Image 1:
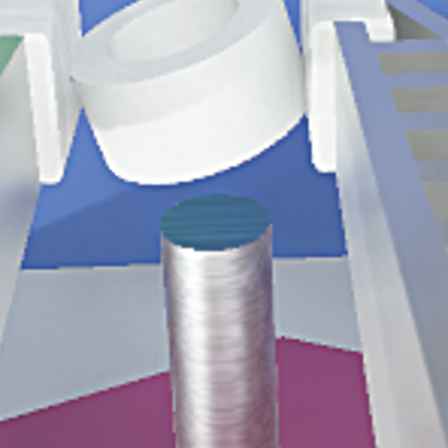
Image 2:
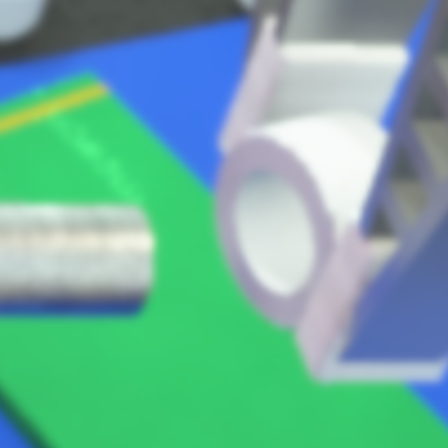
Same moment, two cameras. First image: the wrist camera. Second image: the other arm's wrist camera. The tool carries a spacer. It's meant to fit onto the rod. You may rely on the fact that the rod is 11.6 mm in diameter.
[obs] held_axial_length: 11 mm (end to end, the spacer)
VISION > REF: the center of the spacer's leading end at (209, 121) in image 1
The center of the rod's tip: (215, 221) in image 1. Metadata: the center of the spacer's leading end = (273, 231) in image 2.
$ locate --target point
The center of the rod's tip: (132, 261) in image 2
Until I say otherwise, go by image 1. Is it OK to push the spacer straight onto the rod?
No. Swing the spacer's tail end 16 deg right, pivoting on its leading end. Move the spacer 5 mm to the far side. Then push it straight on.
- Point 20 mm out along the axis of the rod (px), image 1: (205, 44)
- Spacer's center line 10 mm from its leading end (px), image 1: (174, 31)
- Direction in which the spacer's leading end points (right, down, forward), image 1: [0.31, 0.88, 0.35]
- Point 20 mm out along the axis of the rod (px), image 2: (314, 262)
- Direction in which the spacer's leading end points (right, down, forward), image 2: [-0.92, 0.21, -0.32]
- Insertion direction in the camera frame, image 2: [-0.99, -0.01, -0.15]
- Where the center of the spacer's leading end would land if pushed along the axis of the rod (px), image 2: (145, 230)
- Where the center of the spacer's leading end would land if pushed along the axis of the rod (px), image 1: (216, 246)
